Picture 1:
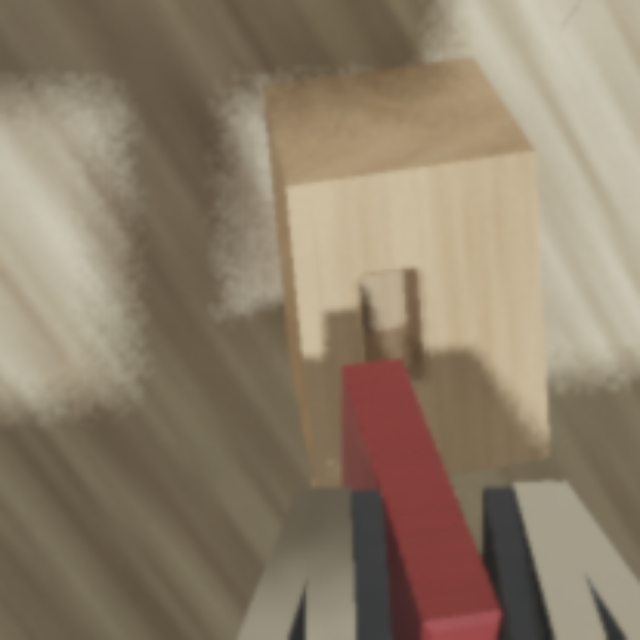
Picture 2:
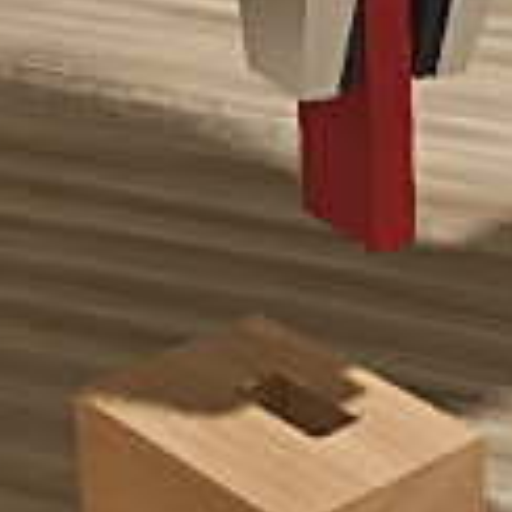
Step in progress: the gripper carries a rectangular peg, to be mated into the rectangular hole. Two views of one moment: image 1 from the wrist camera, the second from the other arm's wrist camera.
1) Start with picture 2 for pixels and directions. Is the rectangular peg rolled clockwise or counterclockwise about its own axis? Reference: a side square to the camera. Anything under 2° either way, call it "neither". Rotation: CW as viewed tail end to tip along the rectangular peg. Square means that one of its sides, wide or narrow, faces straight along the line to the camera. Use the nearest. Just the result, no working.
counterclockwise
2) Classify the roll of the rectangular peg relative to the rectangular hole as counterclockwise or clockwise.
clockwise
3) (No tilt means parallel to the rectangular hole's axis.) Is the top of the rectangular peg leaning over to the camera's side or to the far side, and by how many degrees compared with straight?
To the camera's side, 2 degrees.
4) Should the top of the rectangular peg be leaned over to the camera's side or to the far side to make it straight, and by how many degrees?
To the far side, 2 degrees.
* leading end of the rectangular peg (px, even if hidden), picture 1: [371, 422]
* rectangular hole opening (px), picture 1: [393, 332]
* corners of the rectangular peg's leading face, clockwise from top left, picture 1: [345, 366], [396, 360], [396, 478], [345, 484]
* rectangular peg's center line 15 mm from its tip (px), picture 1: [407, 533]
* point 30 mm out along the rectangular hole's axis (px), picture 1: [458, 528]
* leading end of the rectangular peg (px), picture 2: [358, 226]
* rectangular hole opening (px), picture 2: [298, 402]
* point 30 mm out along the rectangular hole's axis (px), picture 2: [286, 144]
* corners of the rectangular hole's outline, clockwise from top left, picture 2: [236, 389], [280, 369], [362, 415], [317, 436]
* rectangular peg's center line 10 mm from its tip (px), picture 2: [355, 140]
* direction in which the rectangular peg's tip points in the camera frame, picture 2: [0.06, 0.91, 0.40]
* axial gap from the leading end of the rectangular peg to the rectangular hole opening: 20 mm
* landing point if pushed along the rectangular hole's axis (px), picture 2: [365, 400]
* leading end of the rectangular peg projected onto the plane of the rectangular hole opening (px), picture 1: [338, 302]
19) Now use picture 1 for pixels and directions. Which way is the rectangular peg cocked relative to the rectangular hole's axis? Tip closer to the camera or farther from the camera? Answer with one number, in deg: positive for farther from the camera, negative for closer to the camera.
1
